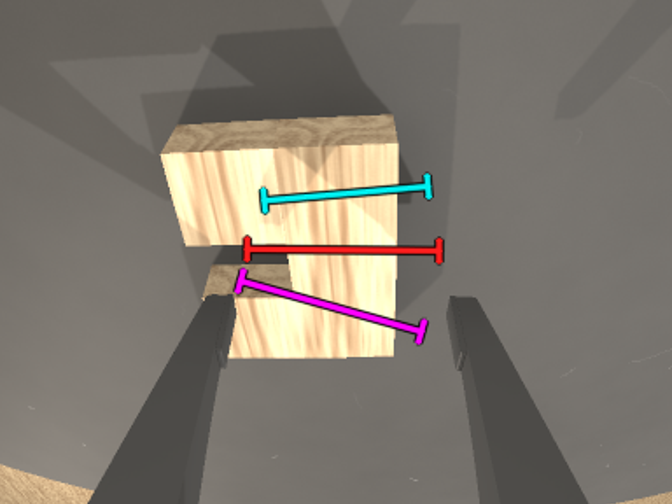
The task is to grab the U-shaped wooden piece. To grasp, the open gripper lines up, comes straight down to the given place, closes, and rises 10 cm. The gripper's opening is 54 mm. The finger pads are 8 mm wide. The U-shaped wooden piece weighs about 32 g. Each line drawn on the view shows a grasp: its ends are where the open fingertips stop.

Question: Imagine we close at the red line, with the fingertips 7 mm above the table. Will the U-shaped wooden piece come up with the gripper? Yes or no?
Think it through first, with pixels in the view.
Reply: Open fingertips: (247, 249) and (439, 250)
Way in: clear.
The fingers overlap it by 8 mm from their tips.
Width at the pads: 28 mm
Once gripped, the pads press on it head-on.
Weight: about 32 g
Center of mass: (302, 254), 13 mm horizontally from the middle of where it's gripped
The pads can hold that.
Answer: Yes
